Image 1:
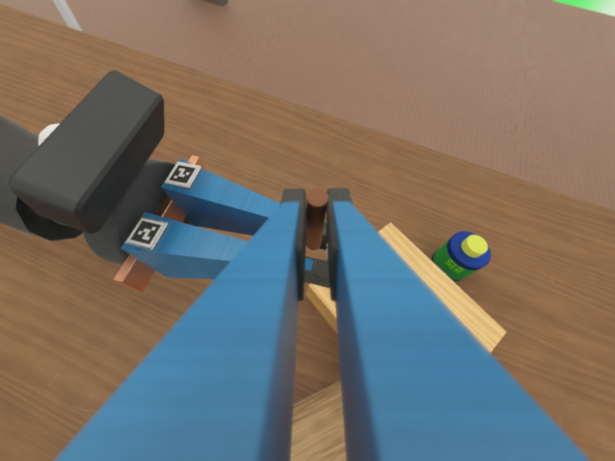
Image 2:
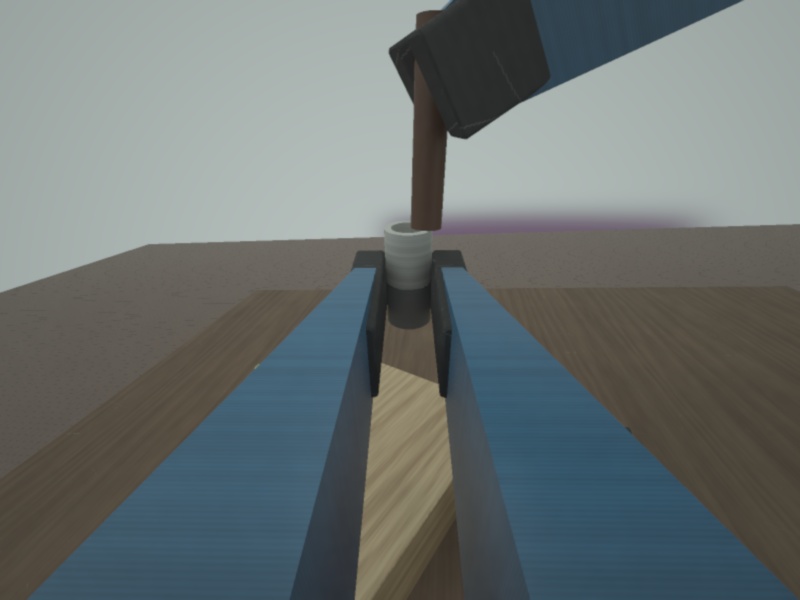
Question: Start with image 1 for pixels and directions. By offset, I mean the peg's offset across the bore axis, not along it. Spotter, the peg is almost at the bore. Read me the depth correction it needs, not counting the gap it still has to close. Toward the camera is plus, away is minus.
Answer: -2 mm
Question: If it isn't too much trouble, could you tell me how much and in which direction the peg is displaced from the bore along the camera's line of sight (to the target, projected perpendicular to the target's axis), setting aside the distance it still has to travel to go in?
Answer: 2 mm toward the camera
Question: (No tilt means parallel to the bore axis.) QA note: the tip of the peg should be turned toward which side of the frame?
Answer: Right
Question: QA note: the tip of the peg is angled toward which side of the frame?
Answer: Left
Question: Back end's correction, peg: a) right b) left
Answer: b
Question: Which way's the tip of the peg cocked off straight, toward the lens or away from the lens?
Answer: Away
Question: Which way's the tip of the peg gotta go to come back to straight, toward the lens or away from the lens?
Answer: Toward
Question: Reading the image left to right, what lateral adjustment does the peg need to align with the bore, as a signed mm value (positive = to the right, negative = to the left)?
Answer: +14 mm
